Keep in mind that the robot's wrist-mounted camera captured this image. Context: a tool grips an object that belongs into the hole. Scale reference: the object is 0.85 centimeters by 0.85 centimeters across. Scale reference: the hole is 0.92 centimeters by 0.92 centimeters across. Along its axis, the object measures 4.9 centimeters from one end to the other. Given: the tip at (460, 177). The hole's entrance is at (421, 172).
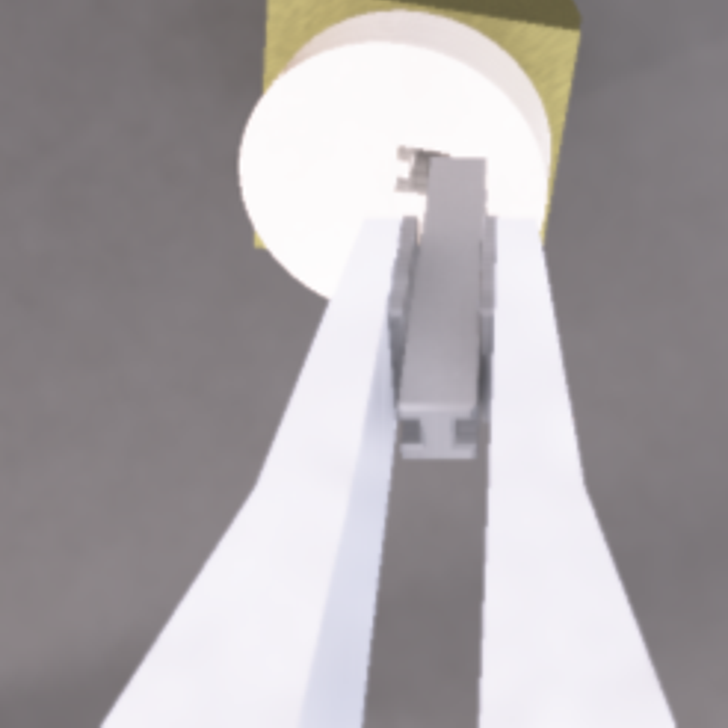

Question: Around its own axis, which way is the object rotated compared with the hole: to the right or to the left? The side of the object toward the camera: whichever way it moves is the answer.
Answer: left

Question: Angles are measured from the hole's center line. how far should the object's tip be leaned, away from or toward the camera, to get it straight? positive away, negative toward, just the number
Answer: +4.4°

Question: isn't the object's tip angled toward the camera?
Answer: yes

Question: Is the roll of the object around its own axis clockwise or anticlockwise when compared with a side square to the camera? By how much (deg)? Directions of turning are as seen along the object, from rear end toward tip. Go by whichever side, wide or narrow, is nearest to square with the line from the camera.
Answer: 5.5° anticlockwise

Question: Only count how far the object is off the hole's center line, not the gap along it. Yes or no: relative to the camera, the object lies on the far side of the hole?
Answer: No

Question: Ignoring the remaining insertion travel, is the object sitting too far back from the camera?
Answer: No.

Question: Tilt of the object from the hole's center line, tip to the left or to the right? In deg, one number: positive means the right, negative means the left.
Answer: -6.2

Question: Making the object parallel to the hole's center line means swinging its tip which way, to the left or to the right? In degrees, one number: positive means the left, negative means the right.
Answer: -6.2

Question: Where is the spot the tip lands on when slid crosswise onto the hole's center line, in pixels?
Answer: (401, 230)

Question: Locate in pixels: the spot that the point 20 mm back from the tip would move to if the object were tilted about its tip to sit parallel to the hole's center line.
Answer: (440, 250)

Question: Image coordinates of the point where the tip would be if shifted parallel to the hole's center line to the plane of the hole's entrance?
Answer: (475, 123)
